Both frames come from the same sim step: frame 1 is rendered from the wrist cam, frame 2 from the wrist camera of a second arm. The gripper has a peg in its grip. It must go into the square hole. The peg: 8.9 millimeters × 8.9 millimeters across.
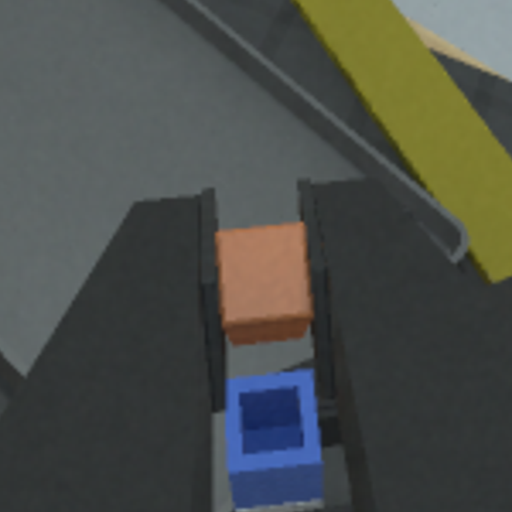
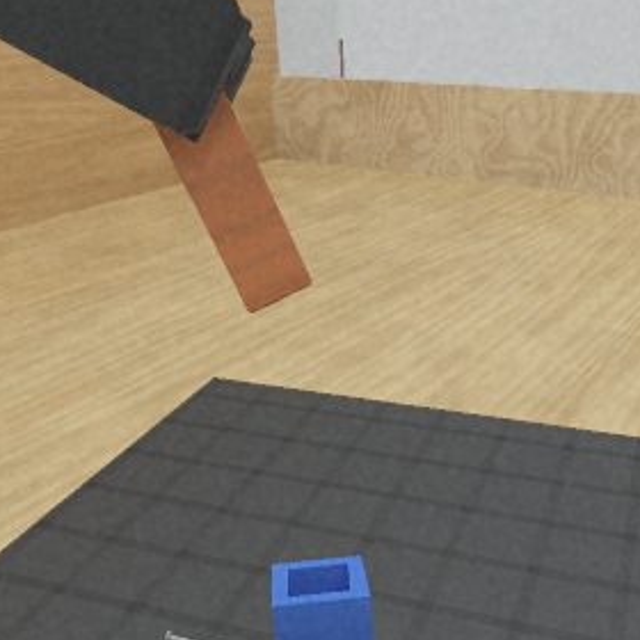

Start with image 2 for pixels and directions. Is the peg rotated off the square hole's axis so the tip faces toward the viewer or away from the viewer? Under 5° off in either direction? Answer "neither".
neither
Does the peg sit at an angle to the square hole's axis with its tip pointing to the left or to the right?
Right
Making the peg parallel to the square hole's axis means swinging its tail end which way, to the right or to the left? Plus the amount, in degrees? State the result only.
Right, 20.6°
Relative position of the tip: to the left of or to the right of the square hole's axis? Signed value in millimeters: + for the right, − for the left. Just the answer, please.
-1.2
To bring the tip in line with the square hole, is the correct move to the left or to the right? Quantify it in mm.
Right, 1.2 mm
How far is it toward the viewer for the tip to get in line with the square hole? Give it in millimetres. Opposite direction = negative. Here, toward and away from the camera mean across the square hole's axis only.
-0.5
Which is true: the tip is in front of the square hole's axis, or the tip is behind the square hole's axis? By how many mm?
In front, 0.5 mm
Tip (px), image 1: [264, 305]
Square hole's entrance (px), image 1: [271, 419]
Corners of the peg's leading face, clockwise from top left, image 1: [227, 273], [296, 265], [303, 338], [232, 346]
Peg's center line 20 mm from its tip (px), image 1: [264, 290]
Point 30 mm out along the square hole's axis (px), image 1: [263, 335]
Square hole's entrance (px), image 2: [318, 579]
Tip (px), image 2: [281, 296]
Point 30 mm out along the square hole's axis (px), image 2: [299, 381]
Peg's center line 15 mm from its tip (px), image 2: [226, 182]
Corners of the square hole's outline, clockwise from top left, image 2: [287, 569], [347, 563], [352, 590], [288, 597]
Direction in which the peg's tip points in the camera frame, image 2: [0.41, 0.84, 0.37]
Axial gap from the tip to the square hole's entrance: 41.5 mm
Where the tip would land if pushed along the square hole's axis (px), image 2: [310, 581]
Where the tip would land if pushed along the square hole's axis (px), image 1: [275, 427]
